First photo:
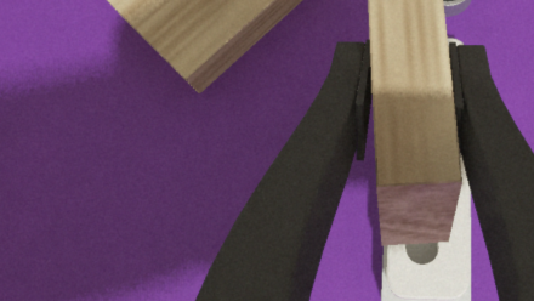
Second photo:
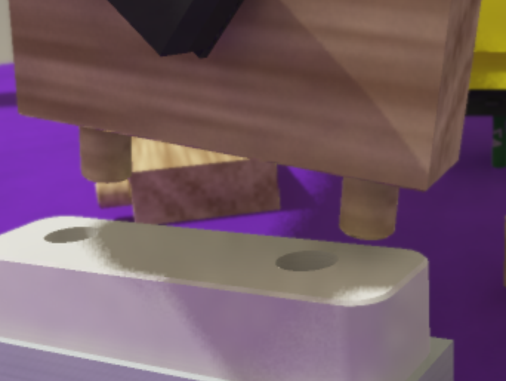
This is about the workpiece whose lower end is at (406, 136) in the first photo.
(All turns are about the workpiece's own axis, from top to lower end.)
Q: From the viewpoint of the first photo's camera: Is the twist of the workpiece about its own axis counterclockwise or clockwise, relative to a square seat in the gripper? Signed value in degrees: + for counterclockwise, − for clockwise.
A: 5

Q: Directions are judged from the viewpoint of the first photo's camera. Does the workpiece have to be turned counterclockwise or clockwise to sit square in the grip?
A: clockwise

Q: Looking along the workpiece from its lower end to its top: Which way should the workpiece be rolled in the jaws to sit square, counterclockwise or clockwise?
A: counterclockwise

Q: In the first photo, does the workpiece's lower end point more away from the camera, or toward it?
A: away
